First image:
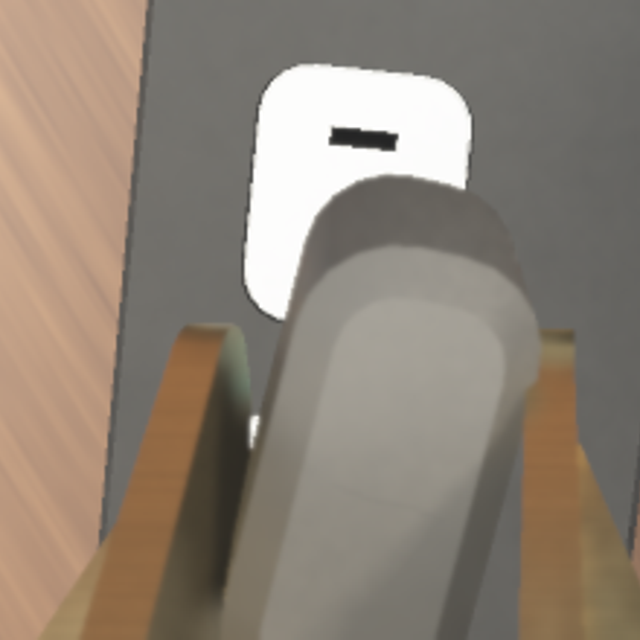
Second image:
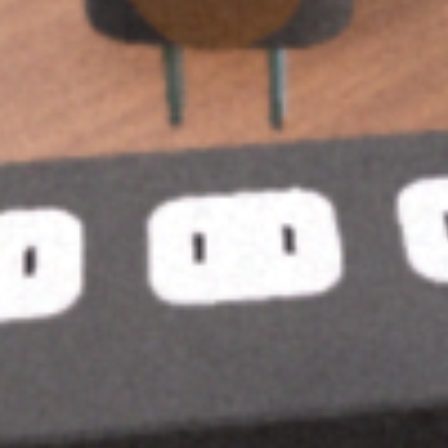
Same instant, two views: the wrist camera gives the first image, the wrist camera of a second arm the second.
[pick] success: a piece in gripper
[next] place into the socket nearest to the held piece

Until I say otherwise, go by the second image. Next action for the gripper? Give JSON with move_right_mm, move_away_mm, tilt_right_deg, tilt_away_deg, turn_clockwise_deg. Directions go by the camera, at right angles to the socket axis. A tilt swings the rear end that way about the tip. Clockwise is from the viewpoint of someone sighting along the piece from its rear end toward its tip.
{"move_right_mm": 1.0, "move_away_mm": 4.1, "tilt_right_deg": 0, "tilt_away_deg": 5, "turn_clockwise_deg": -8}
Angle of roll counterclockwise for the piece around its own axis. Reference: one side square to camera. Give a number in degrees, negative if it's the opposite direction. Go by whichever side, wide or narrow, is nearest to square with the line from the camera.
-8
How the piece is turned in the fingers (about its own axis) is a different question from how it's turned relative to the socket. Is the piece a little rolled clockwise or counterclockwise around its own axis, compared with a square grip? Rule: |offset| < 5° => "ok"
Clockwise
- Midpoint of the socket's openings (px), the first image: [357, 200]
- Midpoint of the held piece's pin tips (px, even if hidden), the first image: [375, 300]
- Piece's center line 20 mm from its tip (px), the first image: [378, 390]
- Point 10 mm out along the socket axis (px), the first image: [347, 228]
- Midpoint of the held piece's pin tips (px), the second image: [228, 114]
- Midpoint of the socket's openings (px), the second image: [243, 243]
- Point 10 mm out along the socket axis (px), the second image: [240, 190]
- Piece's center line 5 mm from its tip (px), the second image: [226, 85]
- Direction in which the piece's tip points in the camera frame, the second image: [-0.02, 0.71, 0.70]
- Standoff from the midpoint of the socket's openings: 27 mm
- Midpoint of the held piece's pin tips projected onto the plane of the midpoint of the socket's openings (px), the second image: [237, 264]
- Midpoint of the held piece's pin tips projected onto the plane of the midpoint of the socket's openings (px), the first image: [396, 215]
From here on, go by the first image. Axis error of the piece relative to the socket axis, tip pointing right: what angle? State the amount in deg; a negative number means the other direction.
-5
